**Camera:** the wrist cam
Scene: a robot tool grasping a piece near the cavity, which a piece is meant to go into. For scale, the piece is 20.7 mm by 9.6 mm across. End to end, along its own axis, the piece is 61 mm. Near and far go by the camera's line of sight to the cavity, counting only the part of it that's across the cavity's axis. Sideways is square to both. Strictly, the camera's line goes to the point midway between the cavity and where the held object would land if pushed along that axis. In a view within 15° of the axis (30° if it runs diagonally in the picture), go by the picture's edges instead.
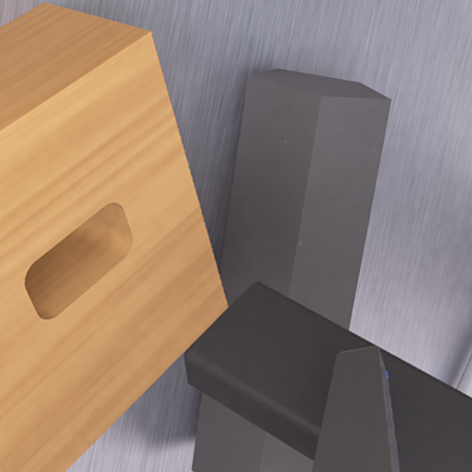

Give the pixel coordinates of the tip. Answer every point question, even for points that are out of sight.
(222, 330)
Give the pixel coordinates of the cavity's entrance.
(81, 260)
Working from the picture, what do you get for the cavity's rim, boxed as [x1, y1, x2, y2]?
[18, 194, 137, 327]
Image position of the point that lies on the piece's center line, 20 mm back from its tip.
(314, 383)
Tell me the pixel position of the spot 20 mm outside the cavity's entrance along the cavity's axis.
(157, 294)
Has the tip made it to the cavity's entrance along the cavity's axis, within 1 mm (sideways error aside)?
no
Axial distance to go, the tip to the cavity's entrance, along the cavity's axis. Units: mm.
35 mm
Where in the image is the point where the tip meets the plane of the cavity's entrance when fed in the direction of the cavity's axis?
(85, 267)
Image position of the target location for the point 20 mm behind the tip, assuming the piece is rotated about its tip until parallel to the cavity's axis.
(312, 371)
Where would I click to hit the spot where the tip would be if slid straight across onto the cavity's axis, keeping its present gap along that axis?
(219, 322)
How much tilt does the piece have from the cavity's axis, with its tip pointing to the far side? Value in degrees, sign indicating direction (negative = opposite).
-8
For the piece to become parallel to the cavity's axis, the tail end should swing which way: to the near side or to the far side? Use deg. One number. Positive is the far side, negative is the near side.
-8
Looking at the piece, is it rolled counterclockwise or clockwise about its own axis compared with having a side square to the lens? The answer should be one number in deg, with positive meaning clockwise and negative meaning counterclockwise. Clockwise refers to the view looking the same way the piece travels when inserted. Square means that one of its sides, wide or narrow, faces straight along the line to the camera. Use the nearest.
+29
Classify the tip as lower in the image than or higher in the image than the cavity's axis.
lower
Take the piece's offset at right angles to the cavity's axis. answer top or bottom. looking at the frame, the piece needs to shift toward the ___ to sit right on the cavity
top
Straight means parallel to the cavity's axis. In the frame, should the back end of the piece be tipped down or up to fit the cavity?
up
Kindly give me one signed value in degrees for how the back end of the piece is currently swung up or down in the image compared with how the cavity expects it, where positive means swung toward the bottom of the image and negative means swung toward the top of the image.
+5°
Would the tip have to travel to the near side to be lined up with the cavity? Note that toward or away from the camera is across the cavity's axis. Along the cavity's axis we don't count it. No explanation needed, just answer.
yes
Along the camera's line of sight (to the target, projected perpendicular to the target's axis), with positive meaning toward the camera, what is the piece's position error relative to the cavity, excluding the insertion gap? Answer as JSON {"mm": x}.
{"mm": -2}
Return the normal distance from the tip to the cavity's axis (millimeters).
2 mm
